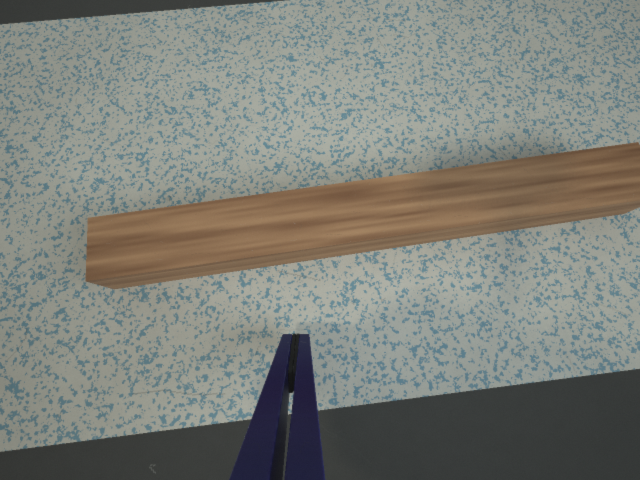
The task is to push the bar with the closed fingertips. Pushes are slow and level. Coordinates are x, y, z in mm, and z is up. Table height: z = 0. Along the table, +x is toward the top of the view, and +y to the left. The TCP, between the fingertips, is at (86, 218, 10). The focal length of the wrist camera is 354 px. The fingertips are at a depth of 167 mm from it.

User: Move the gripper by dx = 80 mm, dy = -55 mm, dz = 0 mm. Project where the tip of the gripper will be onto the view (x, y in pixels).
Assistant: (402, 187)

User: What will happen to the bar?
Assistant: It slides along with almost no turn.

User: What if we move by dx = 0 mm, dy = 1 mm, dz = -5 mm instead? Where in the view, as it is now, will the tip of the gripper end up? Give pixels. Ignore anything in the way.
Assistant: (294, 342)

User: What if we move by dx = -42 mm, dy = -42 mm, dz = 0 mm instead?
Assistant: (391, 443)
